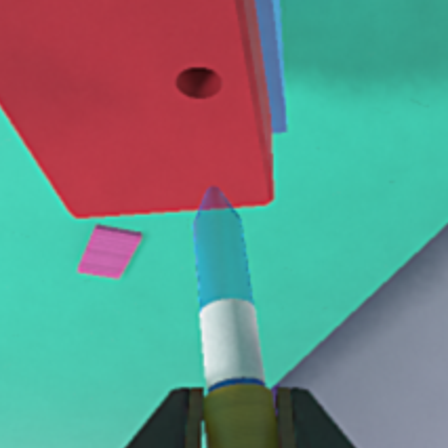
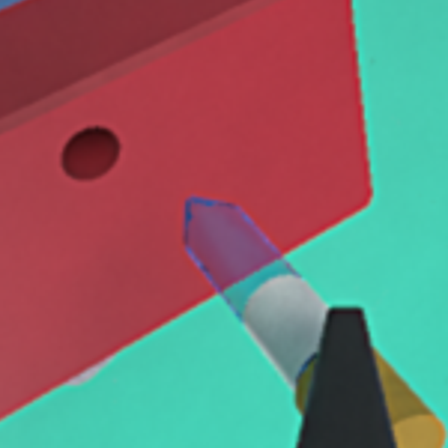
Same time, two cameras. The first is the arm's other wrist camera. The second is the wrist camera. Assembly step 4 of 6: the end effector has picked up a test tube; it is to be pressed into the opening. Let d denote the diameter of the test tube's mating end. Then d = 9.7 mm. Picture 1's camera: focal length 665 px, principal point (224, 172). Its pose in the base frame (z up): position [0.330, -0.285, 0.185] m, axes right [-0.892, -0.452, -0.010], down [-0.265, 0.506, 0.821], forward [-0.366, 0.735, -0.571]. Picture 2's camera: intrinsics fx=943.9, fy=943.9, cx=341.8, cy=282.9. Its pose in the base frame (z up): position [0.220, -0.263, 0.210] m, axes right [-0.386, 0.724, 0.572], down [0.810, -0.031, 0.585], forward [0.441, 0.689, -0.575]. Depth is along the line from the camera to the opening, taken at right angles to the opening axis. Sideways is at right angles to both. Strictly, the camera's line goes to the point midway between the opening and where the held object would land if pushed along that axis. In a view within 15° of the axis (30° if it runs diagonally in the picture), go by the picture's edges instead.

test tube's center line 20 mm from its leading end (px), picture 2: (250, 274)
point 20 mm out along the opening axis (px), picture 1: (195, 157)
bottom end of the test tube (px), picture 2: (192, 203)

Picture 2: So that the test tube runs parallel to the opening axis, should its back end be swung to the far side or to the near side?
far side

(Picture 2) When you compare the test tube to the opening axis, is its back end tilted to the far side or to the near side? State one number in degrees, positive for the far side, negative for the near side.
-8
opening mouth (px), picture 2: (91, 154)

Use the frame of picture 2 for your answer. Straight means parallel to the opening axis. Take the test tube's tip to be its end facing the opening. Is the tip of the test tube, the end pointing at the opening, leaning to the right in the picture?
Yes
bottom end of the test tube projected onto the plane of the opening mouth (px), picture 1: (215, 101)

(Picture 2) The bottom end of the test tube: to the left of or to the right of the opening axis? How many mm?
6.8 mm right
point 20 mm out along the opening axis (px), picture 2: (146, 221)
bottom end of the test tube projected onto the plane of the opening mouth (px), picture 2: (121, 124)
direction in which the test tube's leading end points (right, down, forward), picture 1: [-0.10, -0.77, 0.63]
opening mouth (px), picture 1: (199, 83)

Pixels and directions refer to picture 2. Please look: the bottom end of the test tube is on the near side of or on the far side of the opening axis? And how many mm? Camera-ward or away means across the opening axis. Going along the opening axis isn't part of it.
0.7 mm to the near side
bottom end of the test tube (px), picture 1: (213, 189)

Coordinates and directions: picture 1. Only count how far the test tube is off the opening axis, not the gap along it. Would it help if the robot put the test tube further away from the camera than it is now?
No
